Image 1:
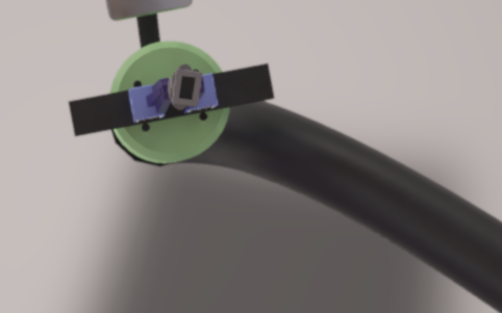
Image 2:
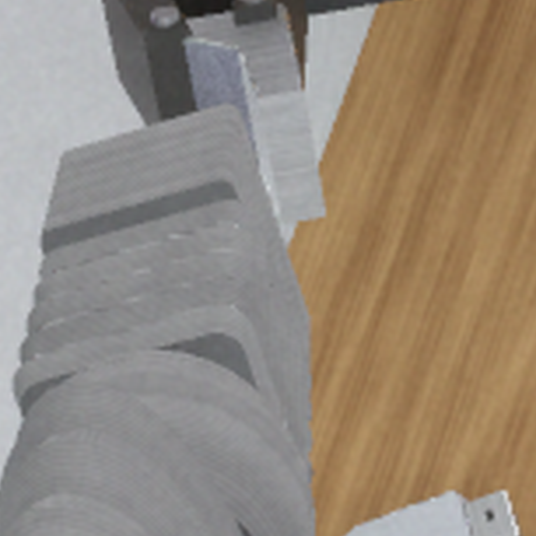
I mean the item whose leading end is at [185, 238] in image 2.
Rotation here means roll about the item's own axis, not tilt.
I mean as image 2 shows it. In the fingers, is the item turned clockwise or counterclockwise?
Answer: Counterclockwise
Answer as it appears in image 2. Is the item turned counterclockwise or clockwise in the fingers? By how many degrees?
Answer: Counterclockwise, 18.5°
